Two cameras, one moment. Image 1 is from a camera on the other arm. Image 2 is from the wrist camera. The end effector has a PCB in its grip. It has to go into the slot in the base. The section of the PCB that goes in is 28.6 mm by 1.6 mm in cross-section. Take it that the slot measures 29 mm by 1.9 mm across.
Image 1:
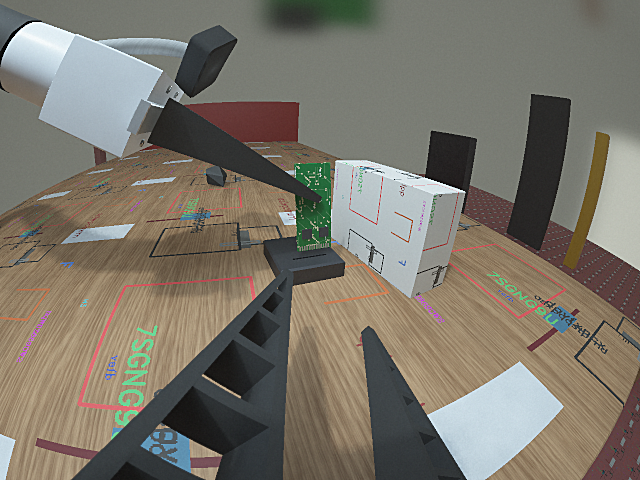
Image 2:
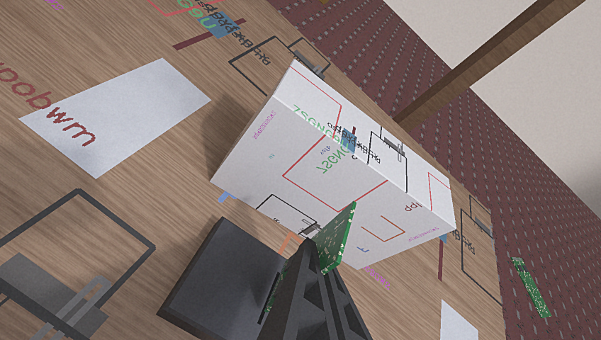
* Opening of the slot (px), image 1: [309, 256]
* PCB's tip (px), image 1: [314, 249]
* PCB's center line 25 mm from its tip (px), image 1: [313, 218]
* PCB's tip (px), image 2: [276, 285]
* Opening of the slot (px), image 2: [269, 296]
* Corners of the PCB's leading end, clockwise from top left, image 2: [285, 261], [287, 263], [266, 312], [263, 311]
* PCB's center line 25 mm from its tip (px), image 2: [296, 269]
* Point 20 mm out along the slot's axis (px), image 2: [289, 287]
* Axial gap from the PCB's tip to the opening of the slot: 0.6 cm
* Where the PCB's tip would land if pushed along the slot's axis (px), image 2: [271, 288]
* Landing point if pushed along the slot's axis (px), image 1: [314, 255]
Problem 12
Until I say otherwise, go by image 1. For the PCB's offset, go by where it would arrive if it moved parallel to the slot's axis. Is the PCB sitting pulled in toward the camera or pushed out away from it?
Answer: Pushed out away from the camera, 3 mm.
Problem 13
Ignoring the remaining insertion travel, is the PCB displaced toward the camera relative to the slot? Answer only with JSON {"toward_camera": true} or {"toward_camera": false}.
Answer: {"toward_camera": false}
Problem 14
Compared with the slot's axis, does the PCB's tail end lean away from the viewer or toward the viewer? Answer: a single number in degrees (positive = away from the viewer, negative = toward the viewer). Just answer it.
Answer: 7
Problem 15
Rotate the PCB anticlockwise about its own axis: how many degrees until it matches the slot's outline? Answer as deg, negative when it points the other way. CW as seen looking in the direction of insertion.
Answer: 2
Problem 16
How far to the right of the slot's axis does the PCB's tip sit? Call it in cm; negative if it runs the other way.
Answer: 0.4
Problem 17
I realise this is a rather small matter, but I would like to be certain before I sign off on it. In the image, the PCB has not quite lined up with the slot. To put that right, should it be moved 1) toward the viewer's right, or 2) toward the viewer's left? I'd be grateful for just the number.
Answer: 2
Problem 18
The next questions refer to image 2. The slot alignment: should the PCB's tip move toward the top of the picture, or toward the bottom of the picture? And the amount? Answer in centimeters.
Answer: 0.3 cm down
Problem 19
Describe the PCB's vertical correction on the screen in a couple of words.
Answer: Move it down
